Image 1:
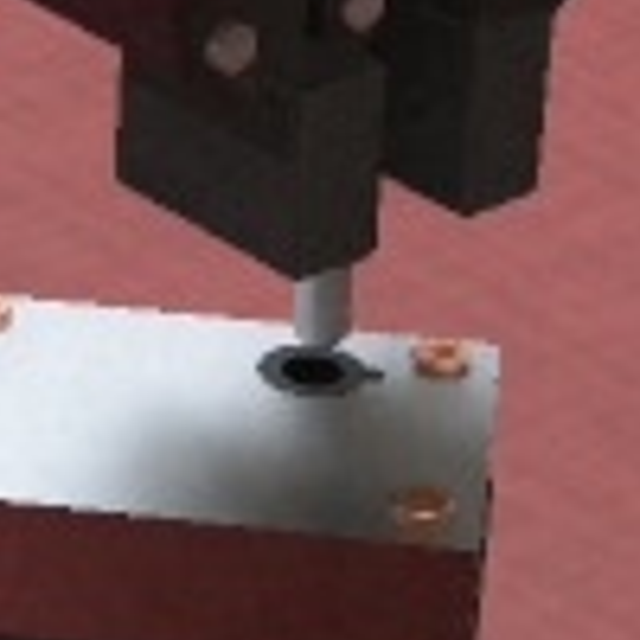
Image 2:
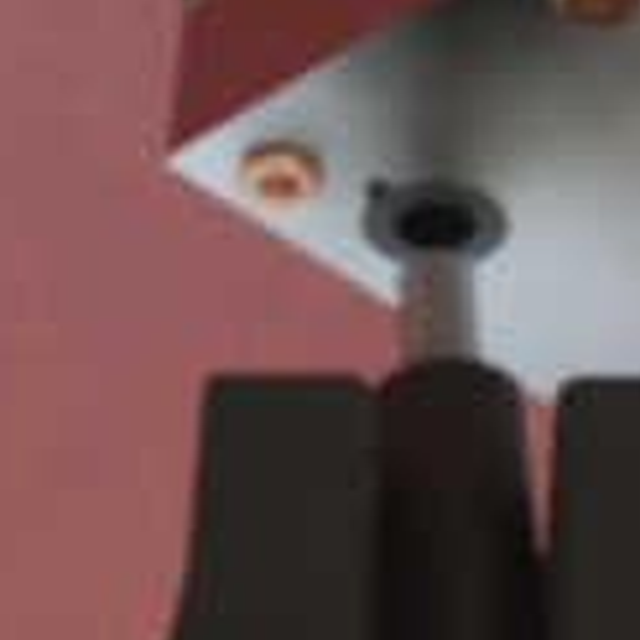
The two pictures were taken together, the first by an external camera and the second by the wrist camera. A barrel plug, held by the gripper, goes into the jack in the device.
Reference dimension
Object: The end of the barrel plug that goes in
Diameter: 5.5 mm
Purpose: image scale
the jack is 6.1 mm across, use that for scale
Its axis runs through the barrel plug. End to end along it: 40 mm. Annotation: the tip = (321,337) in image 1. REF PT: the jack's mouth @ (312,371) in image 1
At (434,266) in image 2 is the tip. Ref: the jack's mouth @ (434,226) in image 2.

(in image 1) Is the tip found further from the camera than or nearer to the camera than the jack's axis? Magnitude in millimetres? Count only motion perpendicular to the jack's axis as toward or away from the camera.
0.8 mm nearer
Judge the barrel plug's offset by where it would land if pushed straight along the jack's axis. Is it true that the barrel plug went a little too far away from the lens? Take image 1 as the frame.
No
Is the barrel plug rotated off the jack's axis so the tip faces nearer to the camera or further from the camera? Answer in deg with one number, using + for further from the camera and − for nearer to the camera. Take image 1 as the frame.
3.8
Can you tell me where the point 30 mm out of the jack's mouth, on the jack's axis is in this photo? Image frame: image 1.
(333,92)
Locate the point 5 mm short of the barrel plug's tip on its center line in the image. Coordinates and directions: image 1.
(322,293)
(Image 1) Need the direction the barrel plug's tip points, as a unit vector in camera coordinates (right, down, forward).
[0.09, 0.85, 0.52]
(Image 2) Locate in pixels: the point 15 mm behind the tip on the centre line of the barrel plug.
(449,452)
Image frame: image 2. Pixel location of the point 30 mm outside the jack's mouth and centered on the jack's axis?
(424,610)
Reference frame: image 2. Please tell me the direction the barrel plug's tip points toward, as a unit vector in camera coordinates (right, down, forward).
[-0.08, -0.81, 0.58]
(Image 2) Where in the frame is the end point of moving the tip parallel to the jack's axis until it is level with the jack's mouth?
(436,218)
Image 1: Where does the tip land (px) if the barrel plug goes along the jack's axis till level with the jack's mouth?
(318,375)
